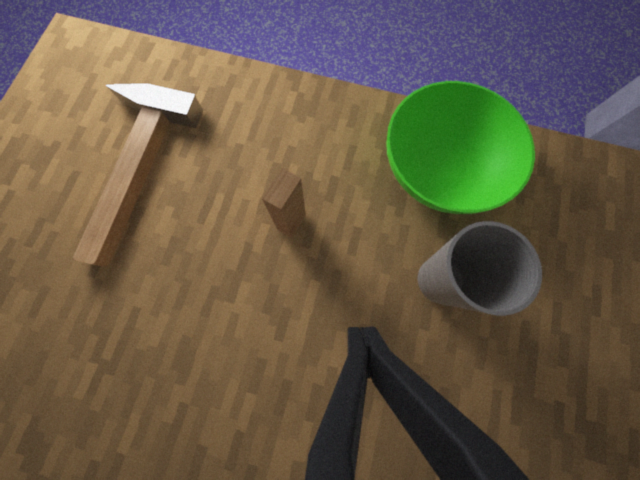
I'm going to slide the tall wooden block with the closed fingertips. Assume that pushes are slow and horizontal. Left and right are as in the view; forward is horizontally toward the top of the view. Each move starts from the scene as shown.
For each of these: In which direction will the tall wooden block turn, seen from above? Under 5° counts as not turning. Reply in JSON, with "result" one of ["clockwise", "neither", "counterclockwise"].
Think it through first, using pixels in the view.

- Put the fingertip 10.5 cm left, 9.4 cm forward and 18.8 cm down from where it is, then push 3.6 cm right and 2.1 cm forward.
Center of mass: [287, 208]
Path: [250, 245] to [279, 228]
The line of the push goes through the center of mass.
That leaves almost no lever to turn it.
Answer: {"result": "neither"}

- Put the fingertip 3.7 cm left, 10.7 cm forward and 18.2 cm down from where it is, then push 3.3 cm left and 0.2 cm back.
Center of mass: [287, 208]
Path: [306, 233] to [278, 235]
Looking along the push, its line passes 1.8 cm left of the center of mass.
Pushing on the left turns it clockwise.
Answer: {"result": "clockwise"}
